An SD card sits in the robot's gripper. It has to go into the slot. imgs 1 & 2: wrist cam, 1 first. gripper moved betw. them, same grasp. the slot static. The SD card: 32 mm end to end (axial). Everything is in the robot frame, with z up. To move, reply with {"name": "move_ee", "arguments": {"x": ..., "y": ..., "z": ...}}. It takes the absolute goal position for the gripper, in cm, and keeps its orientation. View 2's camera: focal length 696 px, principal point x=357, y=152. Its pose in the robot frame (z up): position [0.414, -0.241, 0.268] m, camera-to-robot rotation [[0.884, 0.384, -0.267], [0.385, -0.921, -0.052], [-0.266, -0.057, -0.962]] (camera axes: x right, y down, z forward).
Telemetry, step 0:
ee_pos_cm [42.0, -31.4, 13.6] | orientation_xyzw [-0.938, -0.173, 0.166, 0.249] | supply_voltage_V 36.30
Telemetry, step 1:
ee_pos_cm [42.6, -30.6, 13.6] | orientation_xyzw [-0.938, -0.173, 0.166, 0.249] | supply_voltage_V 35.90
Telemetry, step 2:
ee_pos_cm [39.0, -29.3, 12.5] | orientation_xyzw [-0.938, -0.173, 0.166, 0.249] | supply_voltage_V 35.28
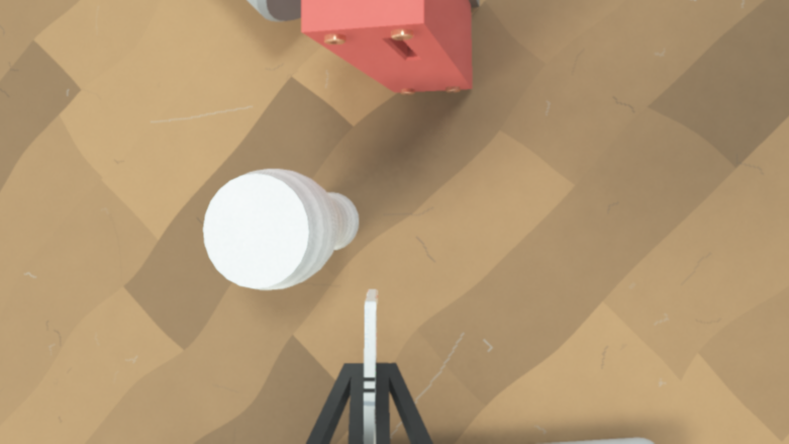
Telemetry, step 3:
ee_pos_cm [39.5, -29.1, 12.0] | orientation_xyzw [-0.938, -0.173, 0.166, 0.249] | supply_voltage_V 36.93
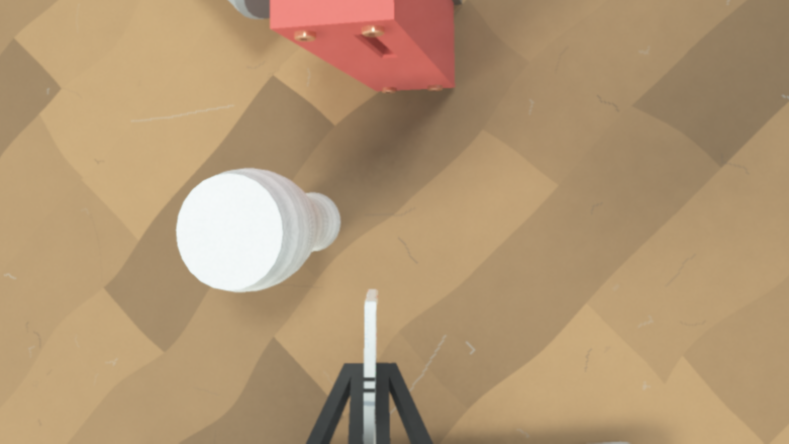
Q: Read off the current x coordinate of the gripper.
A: 39.5
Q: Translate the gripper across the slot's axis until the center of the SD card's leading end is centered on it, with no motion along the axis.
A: {"name": "move_ee", "arguments": {"x": 39.5, "y": -29.1, "z": 11.3}}
